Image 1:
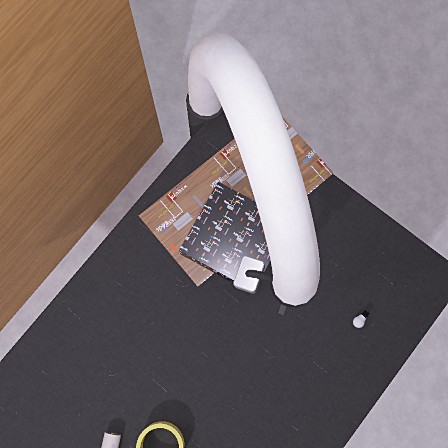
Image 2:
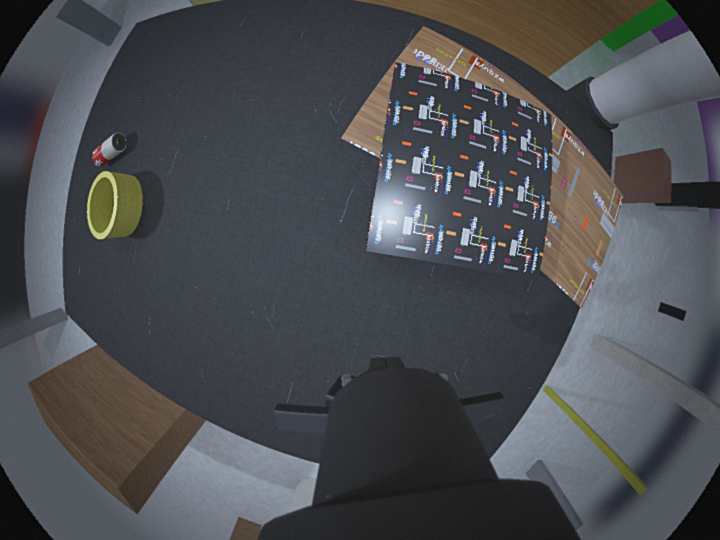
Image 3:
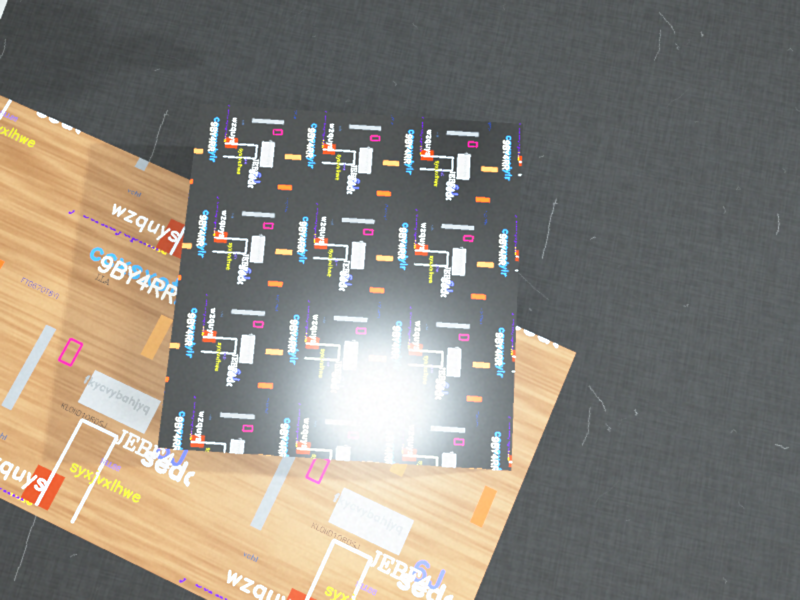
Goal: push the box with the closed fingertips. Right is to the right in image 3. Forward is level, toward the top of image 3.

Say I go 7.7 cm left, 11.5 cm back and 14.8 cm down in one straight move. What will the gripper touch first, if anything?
The box
